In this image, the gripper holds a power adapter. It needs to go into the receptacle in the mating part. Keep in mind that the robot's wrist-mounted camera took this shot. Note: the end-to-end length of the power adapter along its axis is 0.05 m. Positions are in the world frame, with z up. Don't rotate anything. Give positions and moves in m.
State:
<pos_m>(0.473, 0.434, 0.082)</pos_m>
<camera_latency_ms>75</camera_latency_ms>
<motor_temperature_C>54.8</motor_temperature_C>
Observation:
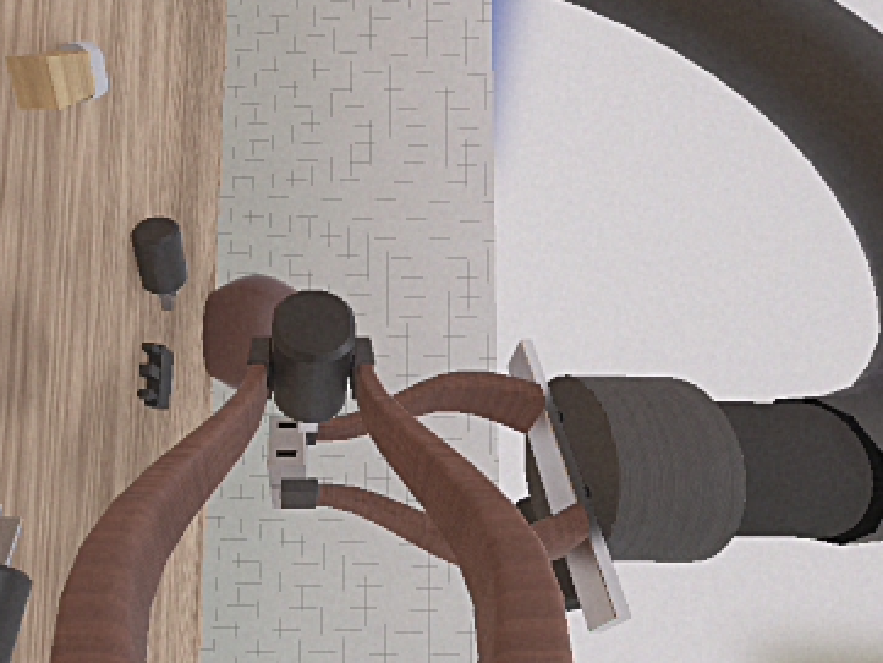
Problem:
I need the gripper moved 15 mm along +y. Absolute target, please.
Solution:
(0.473, 0.449, 0.082)
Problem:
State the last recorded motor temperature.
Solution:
54.8 C
